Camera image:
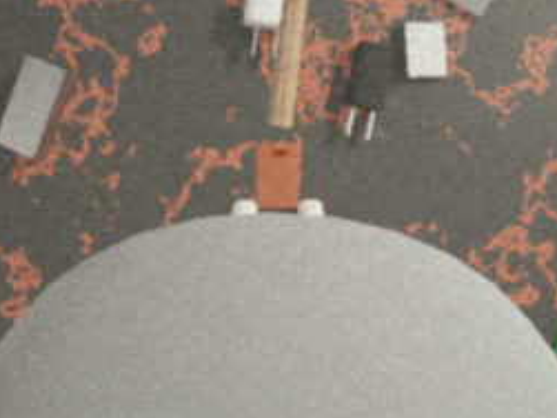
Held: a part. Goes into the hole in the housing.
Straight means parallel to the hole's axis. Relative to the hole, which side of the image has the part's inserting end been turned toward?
Left
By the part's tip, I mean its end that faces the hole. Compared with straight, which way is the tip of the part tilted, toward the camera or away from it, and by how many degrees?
Toward the camera, 20°
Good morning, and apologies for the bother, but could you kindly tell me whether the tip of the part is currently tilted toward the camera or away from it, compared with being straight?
Toward
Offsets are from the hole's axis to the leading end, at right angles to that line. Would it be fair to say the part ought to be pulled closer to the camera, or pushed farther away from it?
pushed
